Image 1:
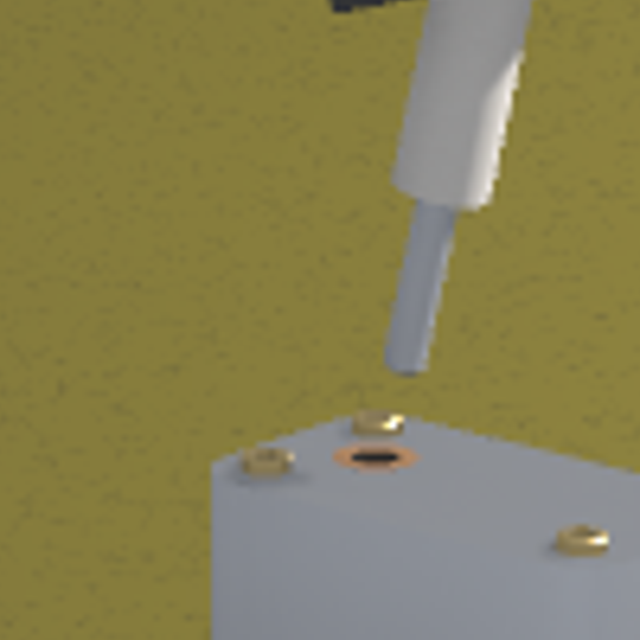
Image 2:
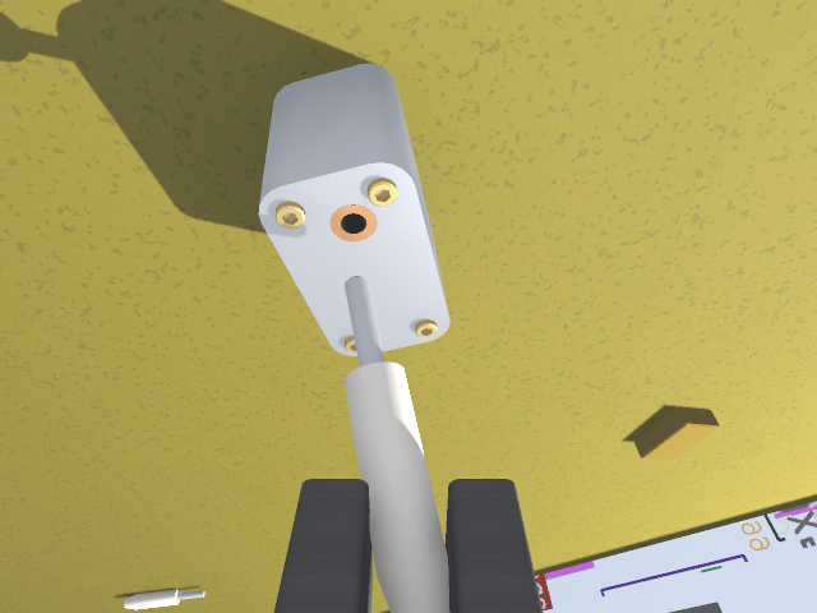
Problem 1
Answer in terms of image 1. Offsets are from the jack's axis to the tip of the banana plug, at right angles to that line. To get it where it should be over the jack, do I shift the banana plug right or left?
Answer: left
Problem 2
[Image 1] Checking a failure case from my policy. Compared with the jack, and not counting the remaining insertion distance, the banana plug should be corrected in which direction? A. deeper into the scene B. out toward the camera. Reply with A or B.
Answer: A
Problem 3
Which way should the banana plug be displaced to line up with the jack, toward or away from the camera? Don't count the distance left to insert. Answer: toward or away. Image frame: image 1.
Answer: away
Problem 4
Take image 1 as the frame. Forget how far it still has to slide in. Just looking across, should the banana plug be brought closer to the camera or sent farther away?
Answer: farther away
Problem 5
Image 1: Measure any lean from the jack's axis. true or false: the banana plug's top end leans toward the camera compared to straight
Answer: true
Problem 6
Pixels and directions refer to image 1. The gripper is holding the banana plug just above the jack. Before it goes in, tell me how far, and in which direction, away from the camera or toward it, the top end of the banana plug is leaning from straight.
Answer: 4 degrees, toward the camera
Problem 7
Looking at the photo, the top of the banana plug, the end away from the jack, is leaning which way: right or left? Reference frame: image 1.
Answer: right
